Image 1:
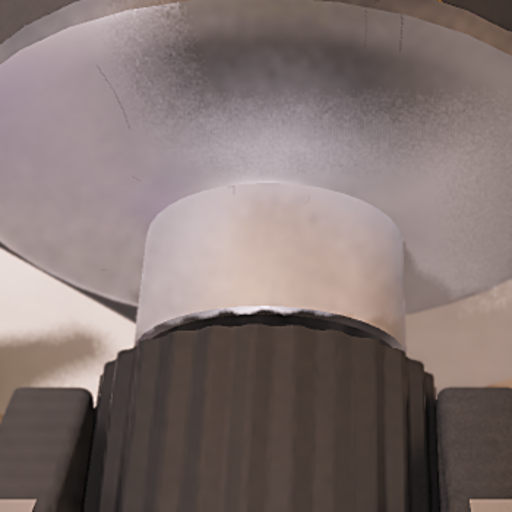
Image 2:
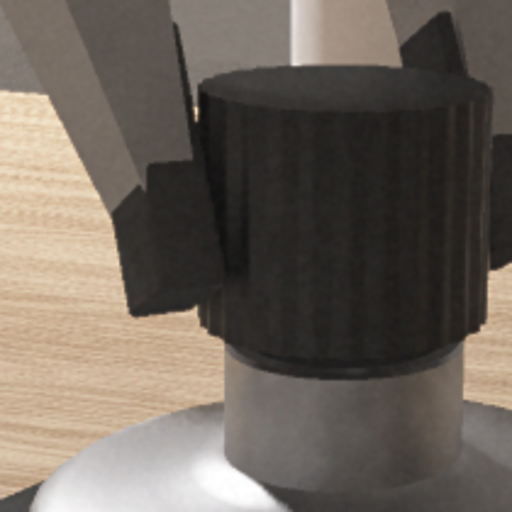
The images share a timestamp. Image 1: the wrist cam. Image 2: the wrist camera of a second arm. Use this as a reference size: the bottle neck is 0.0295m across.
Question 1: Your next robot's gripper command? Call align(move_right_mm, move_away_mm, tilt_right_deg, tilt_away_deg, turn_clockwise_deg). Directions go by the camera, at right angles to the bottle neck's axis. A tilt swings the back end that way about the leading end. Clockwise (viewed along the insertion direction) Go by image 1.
align(0.0, 0.5, 0, 0, 0)
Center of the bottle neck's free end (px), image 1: (270, 366)
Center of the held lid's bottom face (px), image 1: (269, 389)
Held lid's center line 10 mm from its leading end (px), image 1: (264, 487)
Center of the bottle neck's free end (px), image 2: (345, 337)
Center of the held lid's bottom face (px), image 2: (344, 315)
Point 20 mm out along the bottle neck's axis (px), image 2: (348, 179)
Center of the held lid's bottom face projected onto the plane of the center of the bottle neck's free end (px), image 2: (344, 335)
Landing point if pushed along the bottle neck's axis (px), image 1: (270, 364)
